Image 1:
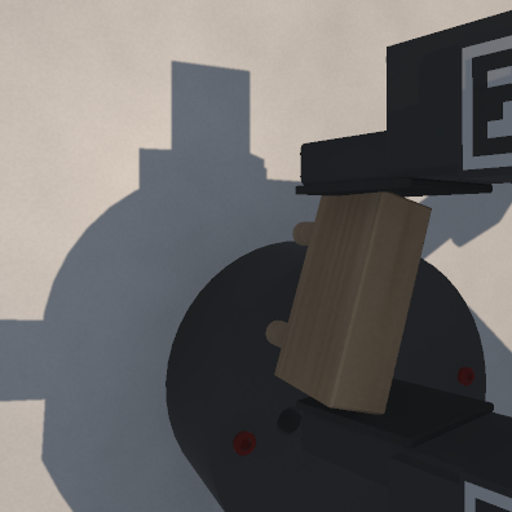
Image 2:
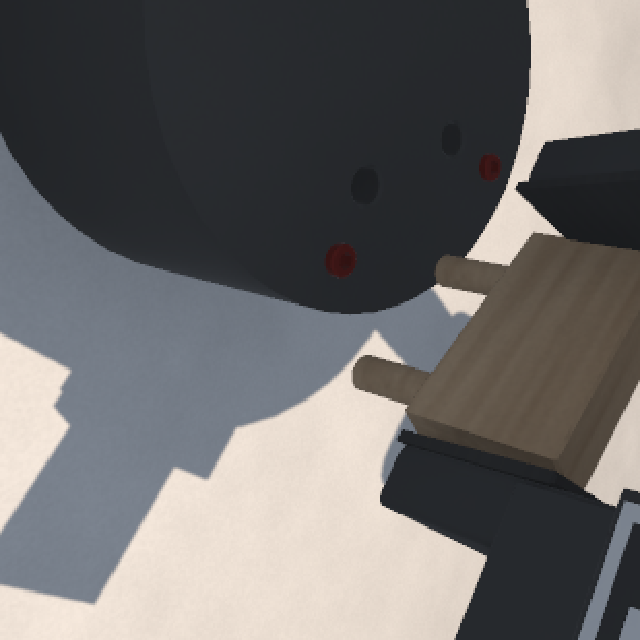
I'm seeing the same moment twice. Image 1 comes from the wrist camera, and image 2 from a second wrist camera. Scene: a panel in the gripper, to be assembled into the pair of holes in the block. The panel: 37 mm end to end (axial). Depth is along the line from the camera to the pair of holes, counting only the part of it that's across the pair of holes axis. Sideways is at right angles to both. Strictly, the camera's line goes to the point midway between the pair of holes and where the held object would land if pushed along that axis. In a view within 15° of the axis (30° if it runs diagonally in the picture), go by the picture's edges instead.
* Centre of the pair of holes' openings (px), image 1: (313, 377)
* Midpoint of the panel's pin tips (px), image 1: (289, 282)
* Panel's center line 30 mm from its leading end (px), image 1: (361, 297)
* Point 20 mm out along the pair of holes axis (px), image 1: (358, 400)
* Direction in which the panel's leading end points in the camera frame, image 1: [-0.50, 0.01, 0.87]
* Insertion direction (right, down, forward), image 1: [-0.50, 0.01, 0.87]
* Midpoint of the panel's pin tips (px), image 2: (404, 318)
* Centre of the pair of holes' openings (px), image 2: (413, 161)
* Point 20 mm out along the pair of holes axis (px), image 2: (518, 172)
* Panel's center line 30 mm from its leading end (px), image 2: (577, 360)
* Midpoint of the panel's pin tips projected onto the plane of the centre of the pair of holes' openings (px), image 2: (376, 311)
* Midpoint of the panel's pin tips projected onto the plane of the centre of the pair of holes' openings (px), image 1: (278, 279)

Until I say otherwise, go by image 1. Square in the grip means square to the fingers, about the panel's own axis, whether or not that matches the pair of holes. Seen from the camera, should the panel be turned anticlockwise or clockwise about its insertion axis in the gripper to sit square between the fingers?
Anticlockwise

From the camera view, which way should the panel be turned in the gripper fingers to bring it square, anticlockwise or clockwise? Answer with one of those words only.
anticlockwise

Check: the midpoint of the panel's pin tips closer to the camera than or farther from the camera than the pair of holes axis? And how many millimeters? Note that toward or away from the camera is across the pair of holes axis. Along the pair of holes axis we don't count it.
Closer, 17 mm

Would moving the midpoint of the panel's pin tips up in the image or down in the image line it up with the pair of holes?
Down

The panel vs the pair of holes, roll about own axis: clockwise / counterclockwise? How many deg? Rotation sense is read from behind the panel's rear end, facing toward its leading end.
Counterclockwise, 16.0 deg

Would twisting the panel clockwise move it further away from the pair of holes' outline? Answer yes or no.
No
